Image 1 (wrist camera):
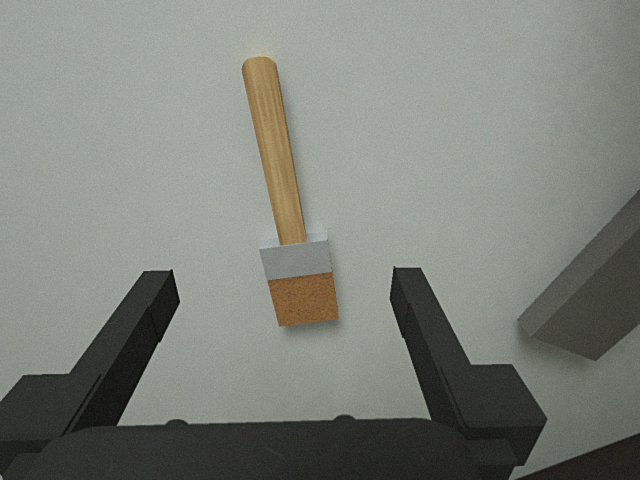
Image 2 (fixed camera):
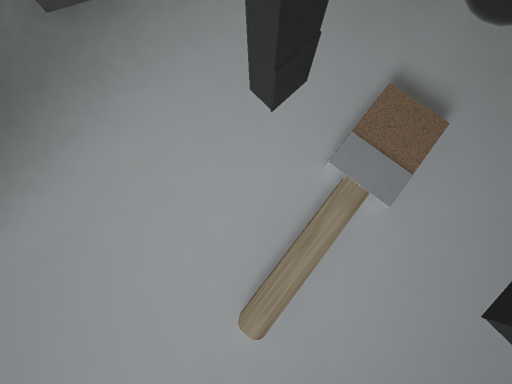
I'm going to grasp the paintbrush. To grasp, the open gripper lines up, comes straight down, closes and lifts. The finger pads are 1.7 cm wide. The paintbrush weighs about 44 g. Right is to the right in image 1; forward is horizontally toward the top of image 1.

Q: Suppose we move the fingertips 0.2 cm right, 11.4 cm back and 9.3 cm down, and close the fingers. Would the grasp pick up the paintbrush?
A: No.
